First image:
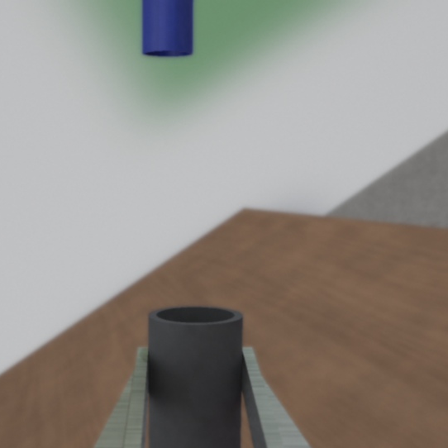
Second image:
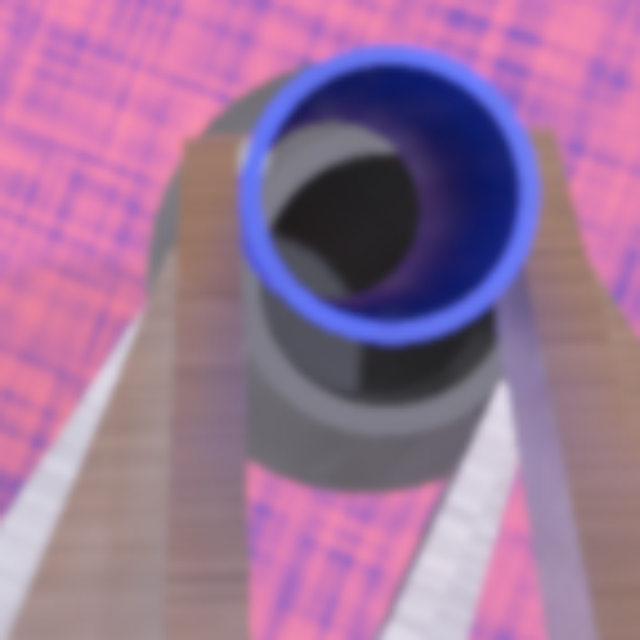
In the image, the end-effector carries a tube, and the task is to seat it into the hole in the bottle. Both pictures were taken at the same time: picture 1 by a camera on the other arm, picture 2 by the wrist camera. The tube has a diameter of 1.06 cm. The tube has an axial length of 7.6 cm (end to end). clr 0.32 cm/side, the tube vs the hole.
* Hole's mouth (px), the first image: [195, 314]
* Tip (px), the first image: [167, 53]
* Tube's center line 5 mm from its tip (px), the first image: [167, 28]
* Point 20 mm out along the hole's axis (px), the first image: [195, 222]
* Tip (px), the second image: [333, 210]
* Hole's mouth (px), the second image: [386, 279]
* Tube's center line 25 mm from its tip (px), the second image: [347, 206]
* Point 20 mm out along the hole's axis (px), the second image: [397, 281]
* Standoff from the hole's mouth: 54.7 mm
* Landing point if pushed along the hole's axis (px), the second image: [314, 218]
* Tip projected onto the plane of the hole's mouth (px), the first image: [167, 313]
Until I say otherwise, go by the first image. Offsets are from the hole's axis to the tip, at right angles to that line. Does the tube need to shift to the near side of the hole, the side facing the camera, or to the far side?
near
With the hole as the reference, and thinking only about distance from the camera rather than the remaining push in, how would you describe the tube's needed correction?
Closer to the camera
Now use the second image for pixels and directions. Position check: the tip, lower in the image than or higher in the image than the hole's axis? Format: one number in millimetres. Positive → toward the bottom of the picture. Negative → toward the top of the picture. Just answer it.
-4.0
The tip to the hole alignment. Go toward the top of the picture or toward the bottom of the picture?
Down
